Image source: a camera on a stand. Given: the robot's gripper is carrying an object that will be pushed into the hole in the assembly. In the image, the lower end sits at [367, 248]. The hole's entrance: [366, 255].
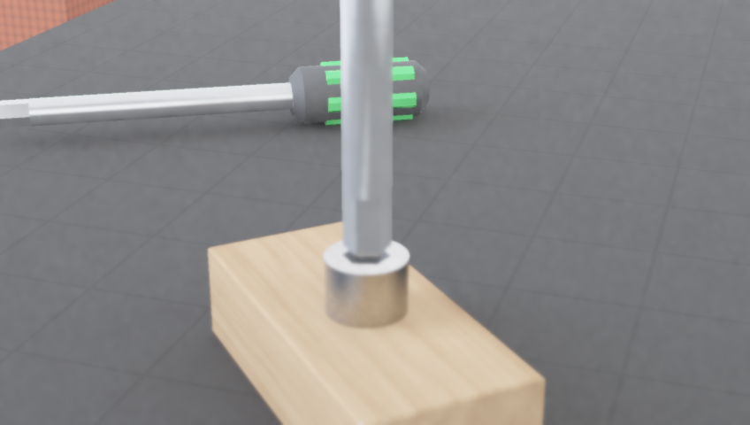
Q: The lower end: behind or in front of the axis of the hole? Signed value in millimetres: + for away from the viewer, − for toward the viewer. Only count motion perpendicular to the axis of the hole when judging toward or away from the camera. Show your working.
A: Lower end at [367, 248], hole at [366, 255]
Gap along the axis ≈ 7.0 mm
Pushed straight in, it lands at [367, 287]
Its miss has a component of 31.8 px toward the viewer
Scale that way ≈ 2.63 px/mm
Offset = 31.8 / 2.63 = 12.1 mm
Answer: -12.1

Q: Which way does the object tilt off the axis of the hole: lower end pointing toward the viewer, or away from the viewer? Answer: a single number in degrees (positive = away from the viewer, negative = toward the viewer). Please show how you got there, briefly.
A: Lower end at [367, 248]
30 mm back along its center line: [366, 67]
If it were straight, that would be at [366, 67]
The difference has a component of 0.0 px toward the viewer
At about 1.89 px/mm, that's 0.0 / 1.89 = 0.0 mm
Its upper end leans asin(0.0 / 30) = 0° that way
Answer: 0
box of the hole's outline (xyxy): [342, 245, 390, 265]
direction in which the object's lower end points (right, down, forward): [0.00, 0.92, 0.40]
